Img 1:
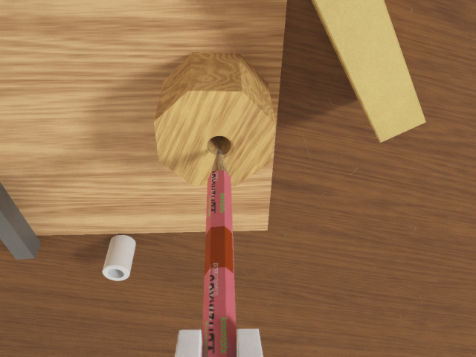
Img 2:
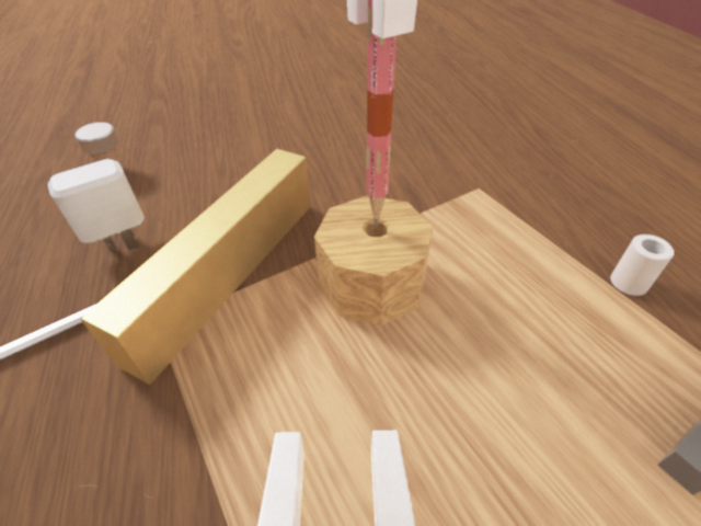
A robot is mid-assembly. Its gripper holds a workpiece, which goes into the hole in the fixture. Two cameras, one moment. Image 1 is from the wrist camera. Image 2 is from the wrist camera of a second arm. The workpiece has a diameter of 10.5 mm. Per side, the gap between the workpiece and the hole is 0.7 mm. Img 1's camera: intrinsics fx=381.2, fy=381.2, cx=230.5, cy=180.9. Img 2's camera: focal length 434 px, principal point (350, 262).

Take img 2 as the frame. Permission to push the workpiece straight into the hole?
Yes. It's lined up and straight, so push it straight in.
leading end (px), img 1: (219, 149)
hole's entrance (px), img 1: (219, 147)
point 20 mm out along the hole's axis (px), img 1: (219, 174)
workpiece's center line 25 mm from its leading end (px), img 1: (219, 185)
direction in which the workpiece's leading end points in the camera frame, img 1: [-0.02, -0.68, 0.74]
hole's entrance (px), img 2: (376, 227)
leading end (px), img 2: (376, 225)
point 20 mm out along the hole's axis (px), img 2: (377, 196)
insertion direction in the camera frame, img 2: [0.02, 0.69, 0.72]
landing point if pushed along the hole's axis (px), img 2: (376, 228)
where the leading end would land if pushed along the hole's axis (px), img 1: (219, 147)

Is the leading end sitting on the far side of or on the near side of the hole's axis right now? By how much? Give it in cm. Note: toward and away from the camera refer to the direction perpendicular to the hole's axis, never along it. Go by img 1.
0.0 cm
